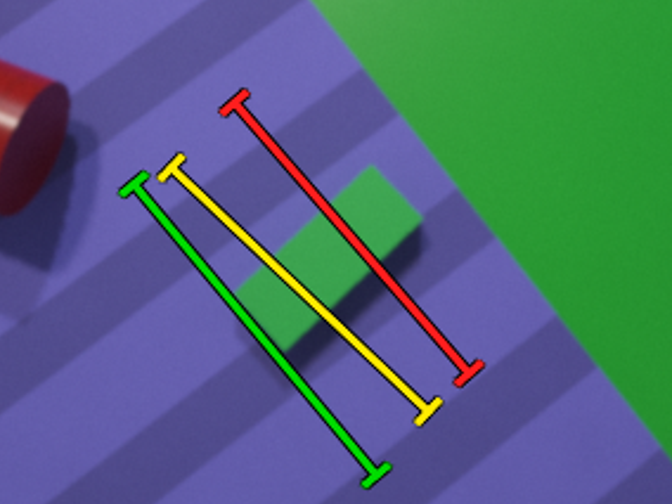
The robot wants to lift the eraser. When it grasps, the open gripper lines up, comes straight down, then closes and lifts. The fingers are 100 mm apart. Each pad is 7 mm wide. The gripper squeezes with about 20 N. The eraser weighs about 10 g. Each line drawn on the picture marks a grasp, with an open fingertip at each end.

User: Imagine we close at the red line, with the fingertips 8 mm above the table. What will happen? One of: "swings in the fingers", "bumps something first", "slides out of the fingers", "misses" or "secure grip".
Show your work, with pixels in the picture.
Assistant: Open fingertips: (234, 102) and (468, 373)
Way in: clear.
The fingers overlap it by 3 mm from their tips.
Width at the pads: 20 mm
Once gripped, the pads press on it head-on.
Weight: about 10 g
Center of mass: (329, 256), 8 mm horizontally from the middle of where it's gripped
The pads can hold that.
Answer: secure grip
